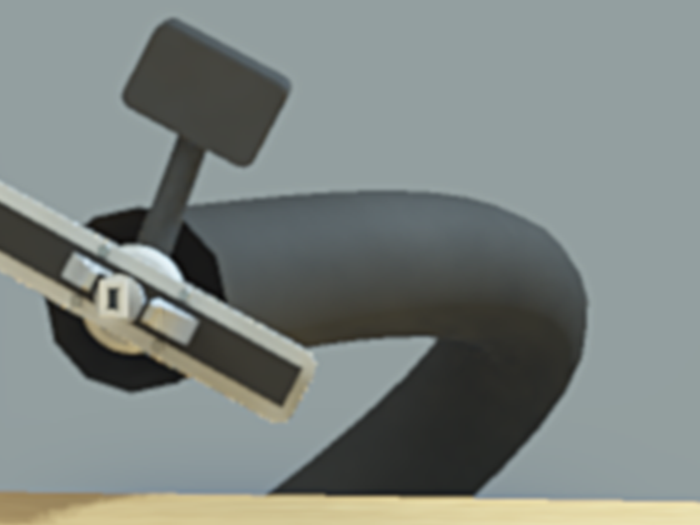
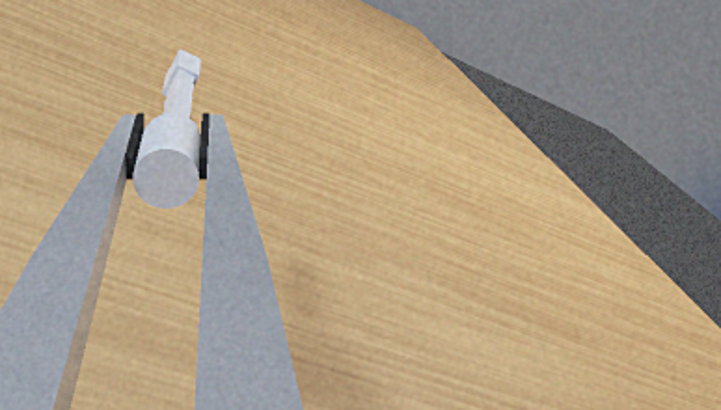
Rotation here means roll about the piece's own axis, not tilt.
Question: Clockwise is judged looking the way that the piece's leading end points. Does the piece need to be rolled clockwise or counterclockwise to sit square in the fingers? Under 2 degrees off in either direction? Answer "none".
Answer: Counterclockwise
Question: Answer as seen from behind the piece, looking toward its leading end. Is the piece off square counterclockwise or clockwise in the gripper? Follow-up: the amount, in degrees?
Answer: 27 degrees clockwise
